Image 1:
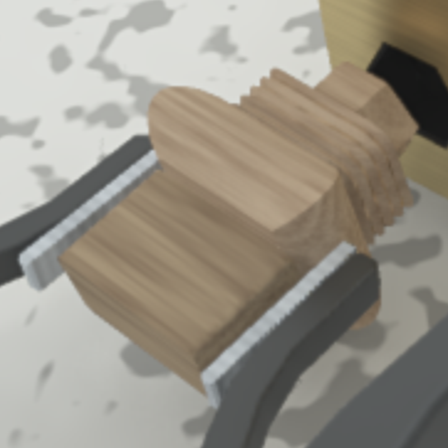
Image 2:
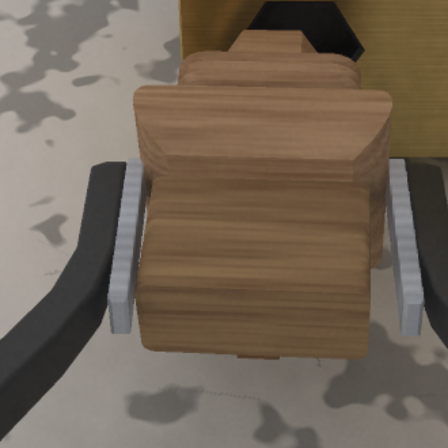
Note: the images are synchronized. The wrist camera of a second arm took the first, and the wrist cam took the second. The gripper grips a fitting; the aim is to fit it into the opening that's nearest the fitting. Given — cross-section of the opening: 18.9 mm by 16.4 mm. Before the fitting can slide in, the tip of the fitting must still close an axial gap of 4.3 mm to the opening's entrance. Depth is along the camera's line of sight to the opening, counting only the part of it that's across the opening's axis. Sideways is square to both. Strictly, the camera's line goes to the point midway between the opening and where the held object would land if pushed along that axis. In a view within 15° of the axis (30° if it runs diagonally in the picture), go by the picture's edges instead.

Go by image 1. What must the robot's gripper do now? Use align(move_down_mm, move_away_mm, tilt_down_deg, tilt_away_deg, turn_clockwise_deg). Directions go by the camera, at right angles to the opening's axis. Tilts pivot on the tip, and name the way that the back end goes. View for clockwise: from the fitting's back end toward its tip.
align(3.0, -2.7, -2, -8, 1)
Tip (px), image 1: (377, 103)
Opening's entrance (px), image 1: (415, 96)
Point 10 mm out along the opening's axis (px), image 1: (372, 134)
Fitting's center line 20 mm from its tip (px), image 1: (284, 191)
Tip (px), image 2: (273, 67)
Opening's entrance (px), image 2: (298, 50)
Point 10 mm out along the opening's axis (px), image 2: (300, 87)
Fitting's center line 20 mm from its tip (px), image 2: (265, 160)
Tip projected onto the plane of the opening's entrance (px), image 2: (273, 51)
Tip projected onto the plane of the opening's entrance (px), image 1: (395, 87)
